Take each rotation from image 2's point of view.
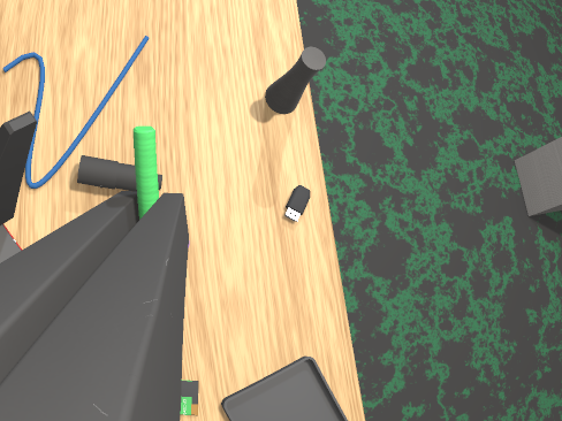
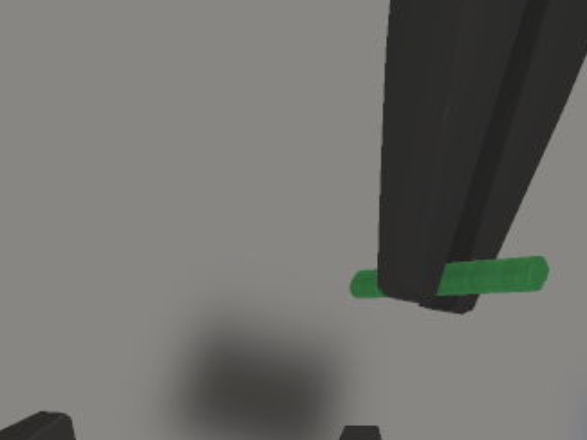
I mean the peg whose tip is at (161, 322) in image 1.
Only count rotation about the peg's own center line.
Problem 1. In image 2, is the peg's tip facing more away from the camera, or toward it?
Toward
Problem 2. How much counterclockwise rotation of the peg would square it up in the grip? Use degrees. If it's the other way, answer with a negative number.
28.4
